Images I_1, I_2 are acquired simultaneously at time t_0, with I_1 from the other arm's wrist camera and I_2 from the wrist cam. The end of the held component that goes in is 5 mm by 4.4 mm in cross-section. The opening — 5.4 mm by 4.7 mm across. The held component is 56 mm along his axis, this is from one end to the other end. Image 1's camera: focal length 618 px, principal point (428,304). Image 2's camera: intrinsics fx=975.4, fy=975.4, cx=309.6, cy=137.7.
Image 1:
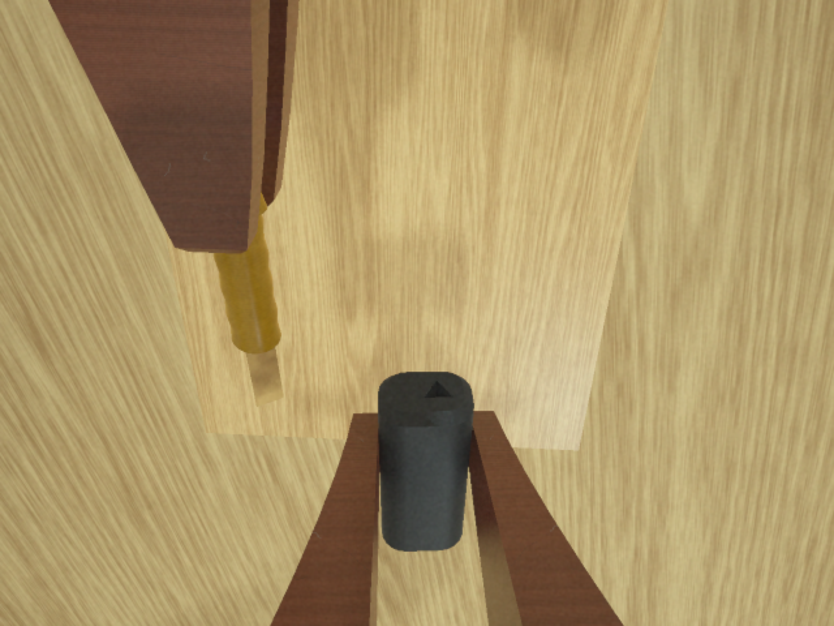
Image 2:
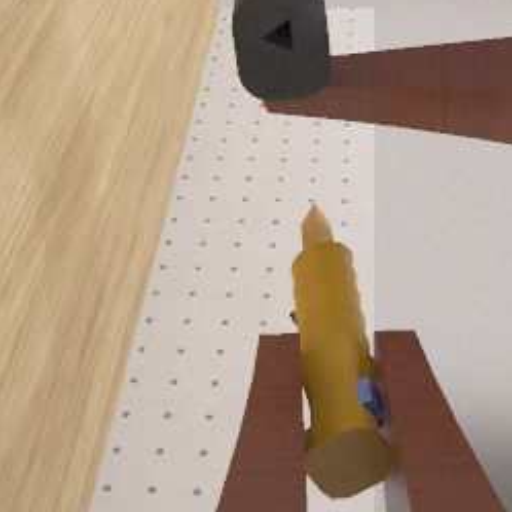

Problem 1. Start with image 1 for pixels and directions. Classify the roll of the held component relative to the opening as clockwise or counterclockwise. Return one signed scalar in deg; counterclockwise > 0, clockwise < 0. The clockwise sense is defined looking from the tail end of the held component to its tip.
26
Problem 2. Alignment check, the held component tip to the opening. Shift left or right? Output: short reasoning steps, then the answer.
Tip at (267,397), opening at (437,391)
Gap along the axis ≈ 1.1 mm
Pushed straight in, it lands at (268,401)
Its miss has a component of 169.5 px left
Scale that way ≈ 5.4 px/mm
Offset = 169.5 / 5.4 = 31.4 mm
Answer: Right
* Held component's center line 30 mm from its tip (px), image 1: (242,259)
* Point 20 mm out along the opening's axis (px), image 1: (441,305)
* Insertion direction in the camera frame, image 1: [-0.02, 0.82, 0.58]
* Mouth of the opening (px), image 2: (281,36)
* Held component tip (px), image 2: (315,216)
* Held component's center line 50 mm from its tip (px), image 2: (344,426)
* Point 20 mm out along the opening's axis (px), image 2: (282,87)
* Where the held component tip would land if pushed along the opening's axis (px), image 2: (315,212)
